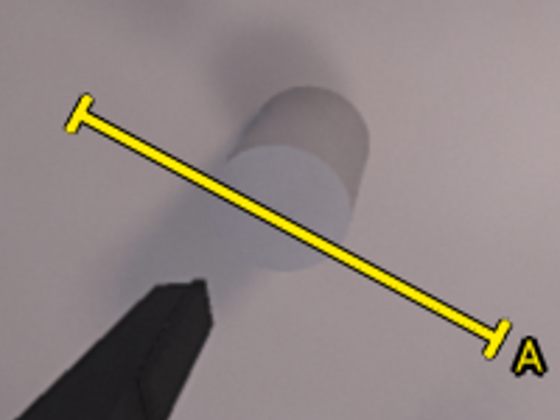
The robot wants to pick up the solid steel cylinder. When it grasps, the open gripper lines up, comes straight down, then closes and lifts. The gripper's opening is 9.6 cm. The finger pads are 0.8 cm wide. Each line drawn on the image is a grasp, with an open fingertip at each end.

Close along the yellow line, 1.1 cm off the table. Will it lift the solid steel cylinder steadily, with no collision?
No.
